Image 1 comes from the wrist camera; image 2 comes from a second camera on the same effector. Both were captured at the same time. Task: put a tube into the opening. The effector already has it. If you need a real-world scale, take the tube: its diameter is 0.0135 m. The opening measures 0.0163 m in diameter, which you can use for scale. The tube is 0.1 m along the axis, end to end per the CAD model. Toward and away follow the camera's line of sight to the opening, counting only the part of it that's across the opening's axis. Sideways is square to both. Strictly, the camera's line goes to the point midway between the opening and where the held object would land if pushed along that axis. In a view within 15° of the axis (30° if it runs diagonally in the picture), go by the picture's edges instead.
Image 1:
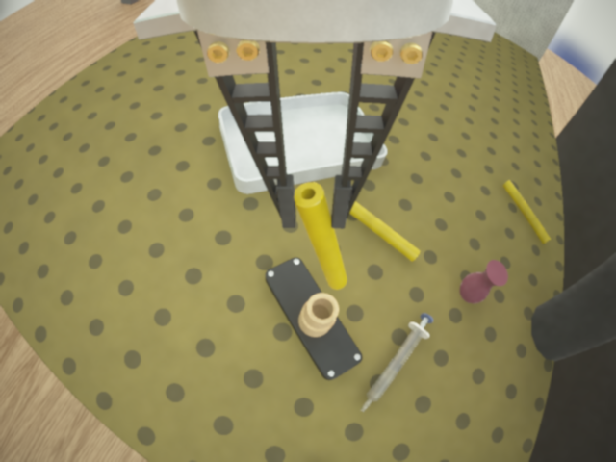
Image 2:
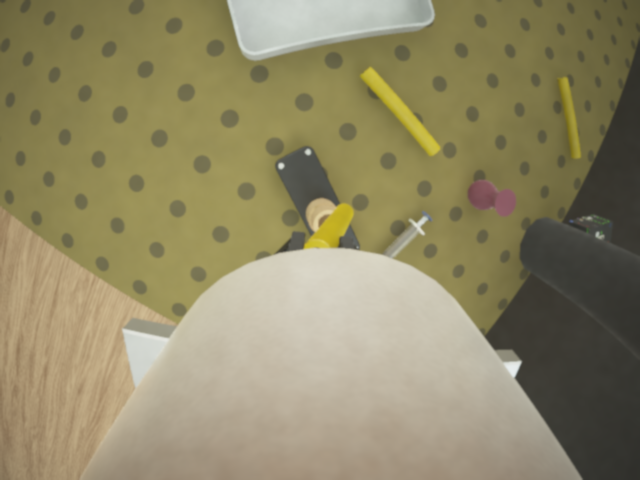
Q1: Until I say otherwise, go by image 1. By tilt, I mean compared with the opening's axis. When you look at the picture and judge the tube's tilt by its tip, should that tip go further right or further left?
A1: The tip should go further left.
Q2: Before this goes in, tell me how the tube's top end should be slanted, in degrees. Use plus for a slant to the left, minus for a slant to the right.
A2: -17°
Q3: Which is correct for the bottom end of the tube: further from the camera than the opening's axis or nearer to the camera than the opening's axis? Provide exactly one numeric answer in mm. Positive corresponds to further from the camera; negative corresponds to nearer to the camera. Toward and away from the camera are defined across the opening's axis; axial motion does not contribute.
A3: 16
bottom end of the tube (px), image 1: [337, 280]
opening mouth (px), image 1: [322, 308]
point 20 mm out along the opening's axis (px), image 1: [328, 299]
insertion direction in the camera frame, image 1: [-0.12, 0.51, 0.85]
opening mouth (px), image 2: [328, 224]
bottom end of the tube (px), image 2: [344, 212]
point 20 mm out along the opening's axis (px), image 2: [332, 231]
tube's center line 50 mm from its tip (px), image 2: [333, 228]
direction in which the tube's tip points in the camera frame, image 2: [0.20, -0.25, 0.95]
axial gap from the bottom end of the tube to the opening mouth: 20 mm
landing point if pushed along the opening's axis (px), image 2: [338, 207]
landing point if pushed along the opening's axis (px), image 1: [331, 289]
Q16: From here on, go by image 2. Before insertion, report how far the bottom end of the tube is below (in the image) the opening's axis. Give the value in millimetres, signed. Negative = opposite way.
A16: -14
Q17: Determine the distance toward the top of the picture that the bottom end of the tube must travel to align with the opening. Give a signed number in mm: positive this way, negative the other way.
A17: -14
